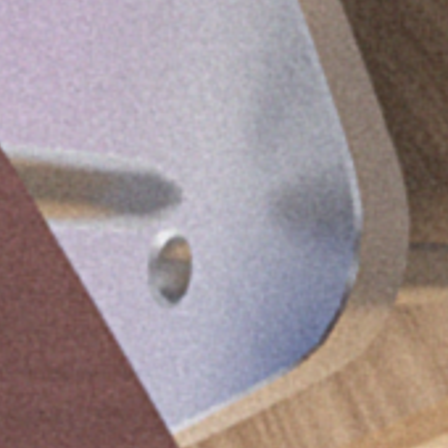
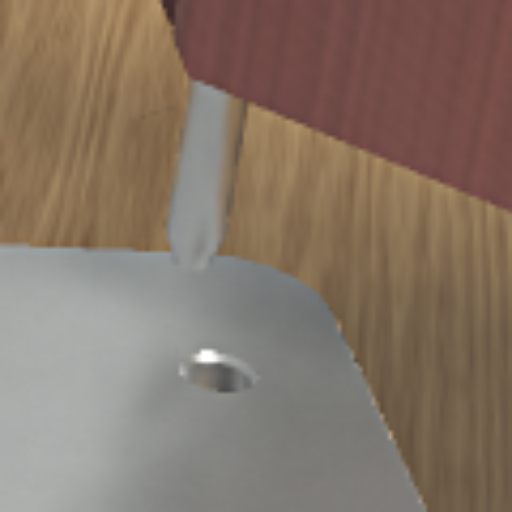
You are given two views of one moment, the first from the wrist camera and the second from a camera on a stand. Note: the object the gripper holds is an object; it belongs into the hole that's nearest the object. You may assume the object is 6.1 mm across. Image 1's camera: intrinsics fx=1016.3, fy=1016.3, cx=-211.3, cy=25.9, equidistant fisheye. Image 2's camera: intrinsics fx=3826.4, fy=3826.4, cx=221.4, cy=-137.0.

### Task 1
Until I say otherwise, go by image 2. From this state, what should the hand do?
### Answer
Move the object 4.3 mm right and 9.6 mm closer to the camera. Then guide it straight in.
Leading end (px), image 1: (171, 197)
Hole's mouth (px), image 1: (169, 268)
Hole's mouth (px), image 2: (217, 372)
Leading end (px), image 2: (190, 263)
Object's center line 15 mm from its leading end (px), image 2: (213, 123)
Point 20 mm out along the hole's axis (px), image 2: (249, 183)
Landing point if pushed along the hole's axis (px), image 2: (181, 318)
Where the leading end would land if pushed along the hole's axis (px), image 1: (229, 202)
